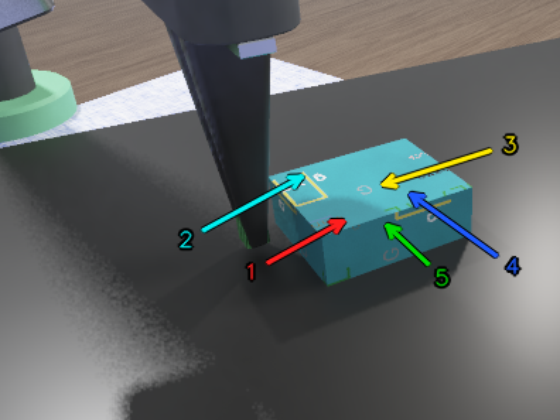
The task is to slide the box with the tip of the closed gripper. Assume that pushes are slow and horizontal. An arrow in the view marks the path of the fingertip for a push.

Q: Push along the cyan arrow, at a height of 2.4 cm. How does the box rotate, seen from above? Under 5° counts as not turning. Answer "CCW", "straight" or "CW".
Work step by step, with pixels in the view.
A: The push goes from (203, 230) to (301, 176).
In the view, it goes mostly right.
The center of mass is at (369, 205). Projected to the push's height, it's at (368, 189).
The push's line passes above the center of mass.
Pushing right, above the center of mass, turns it clockwise.
Answer: CW
